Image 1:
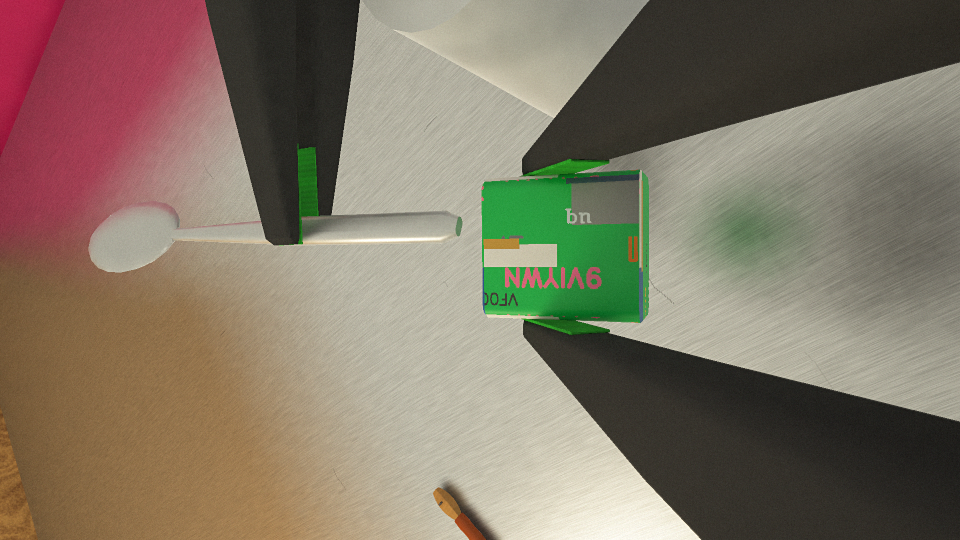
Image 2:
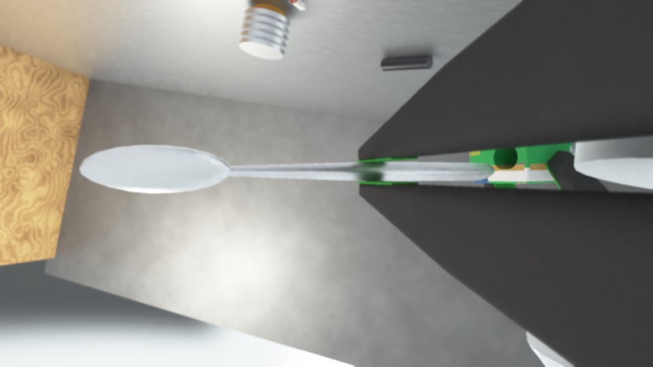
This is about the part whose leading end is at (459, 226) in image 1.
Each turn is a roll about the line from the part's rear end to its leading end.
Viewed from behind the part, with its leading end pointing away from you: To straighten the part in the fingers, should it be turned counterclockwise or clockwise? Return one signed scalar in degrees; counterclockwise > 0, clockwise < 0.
-28
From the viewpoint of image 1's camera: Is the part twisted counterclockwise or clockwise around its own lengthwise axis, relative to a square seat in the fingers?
Clockwise
